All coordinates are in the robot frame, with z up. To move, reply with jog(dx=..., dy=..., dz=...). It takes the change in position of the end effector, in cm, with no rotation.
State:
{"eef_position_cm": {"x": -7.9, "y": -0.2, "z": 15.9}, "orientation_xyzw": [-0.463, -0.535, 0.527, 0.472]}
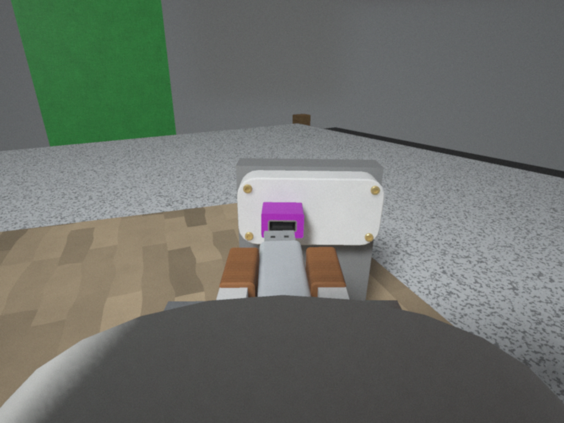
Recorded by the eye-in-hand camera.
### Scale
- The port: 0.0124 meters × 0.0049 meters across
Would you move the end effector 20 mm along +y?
jog(dx=0.0, dy=2.0, dz=0.0)
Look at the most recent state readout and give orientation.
[-0.463, -0.535, 0.527, 0.472]
